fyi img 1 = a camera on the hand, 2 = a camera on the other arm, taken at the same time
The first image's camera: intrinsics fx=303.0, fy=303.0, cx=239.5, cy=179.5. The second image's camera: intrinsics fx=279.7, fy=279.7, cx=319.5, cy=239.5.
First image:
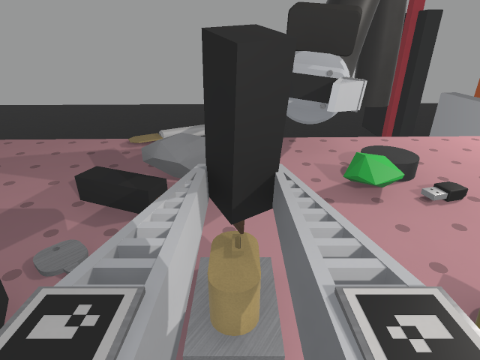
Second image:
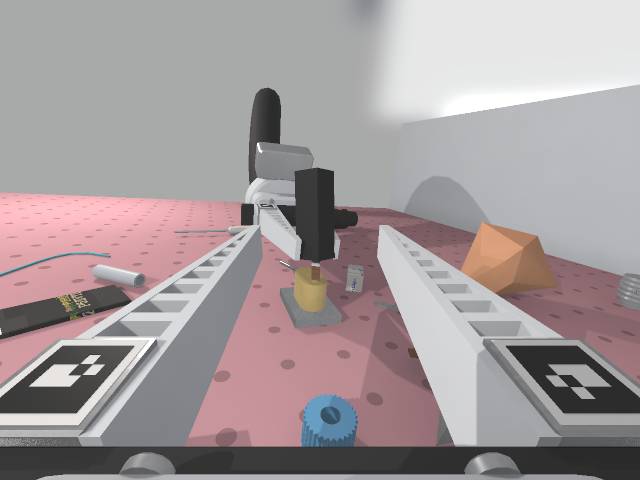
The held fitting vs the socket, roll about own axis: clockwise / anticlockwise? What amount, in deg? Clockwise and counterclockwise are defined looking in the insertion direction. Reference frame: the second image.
Anticlockwise, 31°
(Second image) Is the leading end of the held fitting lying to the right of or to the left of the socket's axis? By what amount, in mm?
Right, 3.1 mm
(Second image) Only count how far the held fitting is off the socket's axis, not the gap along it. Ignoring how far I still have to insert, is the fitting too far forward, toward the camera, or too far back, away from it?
It's too far forward.
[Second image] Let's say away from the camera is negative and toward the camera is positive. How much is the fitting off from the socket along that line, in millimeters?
+8.0 mm
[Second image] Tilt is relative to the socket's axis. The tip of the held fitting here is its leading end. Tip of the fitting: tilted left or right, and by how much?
Right by 6°
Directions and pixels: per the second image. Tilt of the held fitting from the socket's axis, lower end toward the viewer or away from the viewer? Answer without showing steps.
Toward
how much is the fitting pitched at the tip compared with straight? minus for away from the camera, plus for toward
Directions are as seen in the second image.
+10°
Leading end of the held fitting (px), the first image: (237,228)
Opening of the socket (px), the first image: (237,242)
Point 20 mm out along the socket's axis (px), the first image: (237,200)
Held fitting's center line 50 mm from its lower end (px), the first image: (243,128)
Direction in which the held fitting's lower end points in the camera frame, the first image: [-0.04, 0.80, 0.60]
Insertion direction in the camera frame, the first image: [0.00, 0.91, 0.42]
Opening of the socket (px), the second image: (312,276)
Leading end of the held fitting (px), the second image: (316,280)
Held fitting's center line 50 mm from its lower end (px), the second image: (315,213)
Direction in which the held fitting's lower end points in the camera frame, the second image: [0.02, 1.00, 0.08]
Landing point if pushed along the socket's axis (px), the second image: (316,281)
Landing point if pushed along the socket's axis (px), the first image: (237,230)
